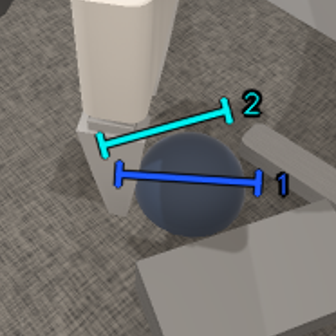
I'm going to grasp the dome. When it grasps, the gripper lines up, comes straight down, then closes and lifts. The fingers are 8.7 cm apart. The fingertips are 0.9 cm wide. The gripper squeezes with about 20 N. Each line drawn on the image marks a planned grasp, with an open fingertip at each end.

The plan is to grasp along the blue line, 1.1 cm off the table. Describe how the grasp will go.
It's held firmly, and lifts cleanly.
